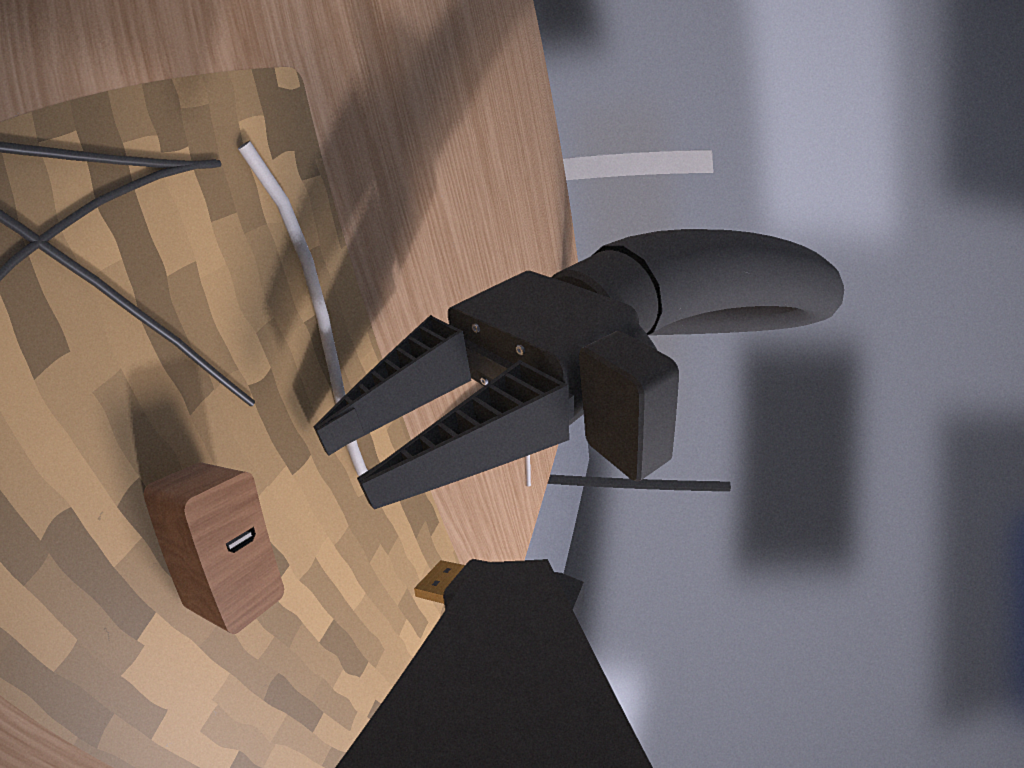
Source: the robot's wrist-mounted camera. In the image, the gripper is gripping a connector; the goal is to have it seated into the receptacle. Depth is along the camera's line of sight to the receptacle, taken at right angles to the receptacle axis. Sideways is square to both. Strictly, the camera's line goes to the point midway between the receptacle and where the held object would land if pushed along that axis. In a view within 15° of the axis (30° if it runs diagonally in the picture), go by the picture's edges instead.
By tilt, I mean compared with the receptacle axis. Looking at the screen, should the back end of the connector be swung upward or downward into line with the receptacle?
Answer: upward
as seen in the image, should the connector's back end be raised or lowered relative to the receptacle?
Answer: it should be raised.
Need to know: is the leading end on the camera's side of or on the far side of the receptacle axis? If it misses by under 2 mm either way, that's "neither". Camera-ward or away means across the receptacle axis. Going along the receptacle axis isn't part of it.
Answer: Camera's side
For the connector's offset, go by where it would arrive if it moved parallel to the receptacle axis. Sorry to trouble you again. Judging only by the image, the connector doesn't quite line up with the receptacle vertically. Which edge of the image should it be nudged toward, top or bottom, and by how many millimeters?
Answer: Bottom, 3.5 mm
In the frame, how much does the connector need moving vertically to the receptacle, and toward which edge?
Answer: 3.5 mm, toward the bottom edge
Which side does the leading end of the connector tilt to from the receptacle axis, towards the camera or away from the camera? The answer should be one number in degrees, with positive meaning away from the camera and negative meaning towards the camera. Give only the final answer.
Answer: 1
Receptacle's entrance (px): [241, 541]
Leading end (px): [428, 580]
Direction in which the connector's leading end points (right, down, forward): [-0.93, -0.03, 0.36]
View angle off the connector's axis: 62 degrees
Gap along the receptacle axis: 81.2 mm
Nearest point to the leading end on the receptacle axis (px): [437, 595]
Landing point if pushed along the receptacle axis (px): [230, 527]
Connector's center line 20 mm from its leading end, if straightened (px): [500, 593]
